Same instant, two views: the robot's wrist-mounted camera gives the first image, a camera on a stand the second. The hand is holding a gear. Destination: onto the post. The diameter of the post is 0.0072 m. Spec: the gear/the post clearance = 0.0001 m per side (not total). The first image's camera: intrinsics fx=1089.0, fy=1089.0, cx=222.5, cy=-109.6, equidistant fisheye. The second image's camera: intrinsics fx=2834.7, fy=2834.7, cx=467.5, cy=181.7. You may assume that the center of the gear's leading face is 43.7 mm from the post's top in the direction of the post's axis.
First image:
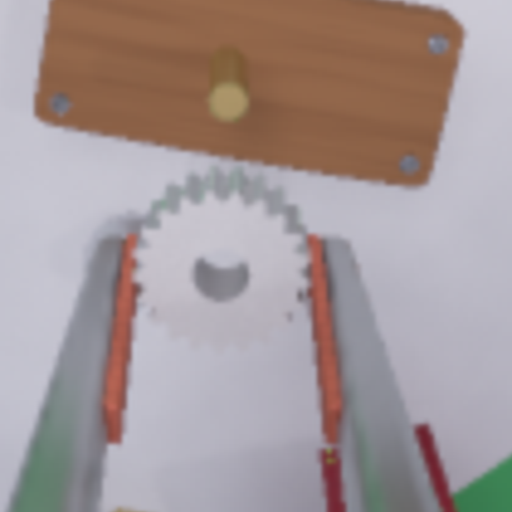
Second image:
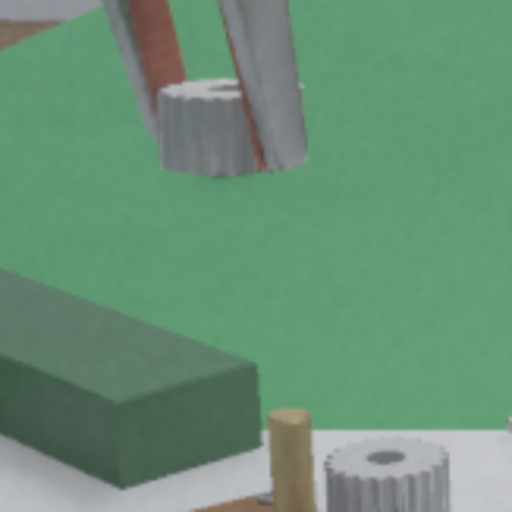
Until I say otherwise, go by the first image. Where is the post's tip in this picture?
(228, 103)

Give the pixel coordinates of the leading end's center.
(224, 243)

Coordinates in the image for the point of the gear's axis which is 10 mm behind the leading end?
(221, 270)

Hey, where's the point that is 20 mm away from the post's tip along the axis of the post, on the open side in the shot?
(229, 140)

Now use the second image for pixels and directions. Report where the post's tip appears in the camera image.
(288, 414)

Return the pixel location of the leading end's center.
(232, 163)

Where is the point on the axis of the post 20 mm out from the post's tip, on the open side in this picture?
(280, 297)

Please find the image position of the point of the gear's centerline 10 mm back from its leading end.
(230, 100)

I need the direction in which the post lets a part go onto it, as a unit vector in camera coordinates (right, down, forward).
[0.05, 0.97, 0.25]

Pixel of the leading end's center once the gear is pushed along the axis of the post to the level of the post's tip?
(251, 424)

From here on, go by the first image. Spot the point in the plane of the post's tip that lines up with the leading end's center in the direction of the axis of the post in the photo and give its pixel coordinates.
(224, 141)

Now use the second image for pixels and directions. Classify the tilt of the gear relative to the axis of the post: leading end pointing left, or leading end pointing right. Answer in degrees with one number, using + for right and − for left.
-2

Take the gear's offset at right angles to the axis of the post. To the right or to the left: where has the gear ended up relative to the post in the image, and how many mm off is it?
To the left, 6.2 mm

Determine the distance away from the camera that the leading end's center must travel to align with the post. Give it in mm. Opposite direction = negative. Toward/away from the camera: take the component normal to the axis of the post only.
3.7

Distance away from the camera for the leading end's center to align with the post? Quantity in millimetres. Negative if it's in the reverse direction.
3.7

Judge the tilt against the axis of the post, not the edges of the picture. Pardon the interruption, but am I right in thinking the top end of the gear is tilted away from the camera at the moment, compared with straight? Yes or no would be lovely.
Yes

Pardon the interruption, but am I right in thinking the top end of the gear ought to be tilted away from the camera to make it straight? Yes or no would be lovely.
No
